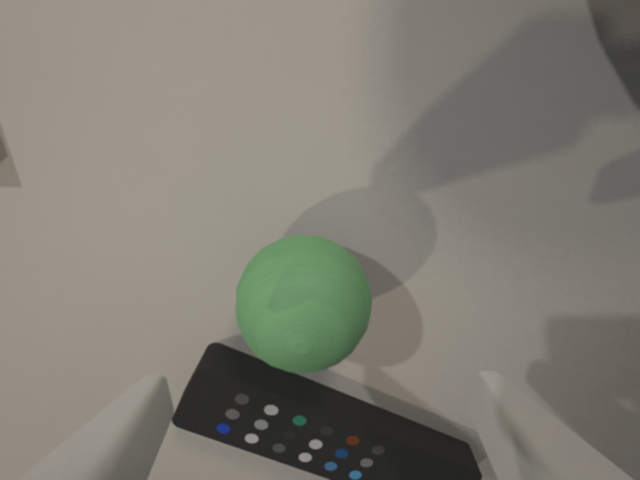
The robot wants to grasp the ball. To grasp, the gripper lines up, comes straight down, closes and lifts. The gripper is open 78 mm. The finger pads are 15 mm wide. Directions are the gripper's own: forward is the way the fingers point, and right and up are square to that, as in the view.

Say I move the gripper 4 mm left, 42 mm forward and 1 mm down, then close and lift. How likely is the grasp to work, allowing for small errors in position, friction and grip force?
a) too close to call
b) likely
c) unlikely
a
